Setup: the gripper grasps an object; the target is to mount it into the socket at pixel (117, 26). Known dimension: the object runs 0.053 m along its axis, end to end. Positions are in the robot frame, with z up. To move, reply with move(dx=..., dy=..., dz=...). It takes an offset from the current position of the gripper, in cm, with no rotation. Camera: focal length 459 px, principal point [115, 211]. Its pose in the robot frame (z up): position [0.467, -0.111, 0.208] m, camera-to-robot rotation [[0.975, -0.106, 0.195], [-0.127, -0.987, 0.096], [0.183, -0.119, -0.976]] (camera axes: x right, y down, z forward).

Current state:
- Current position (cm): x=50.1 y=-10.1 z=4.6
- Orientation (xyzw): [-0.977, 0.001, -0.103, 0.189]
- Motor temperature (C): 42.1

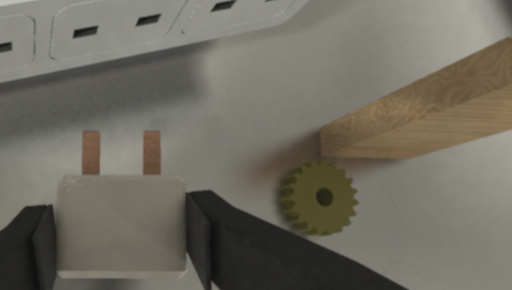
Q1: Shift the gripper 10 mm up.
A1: move(dx=0.0, dy=0.0, dz=1.0)
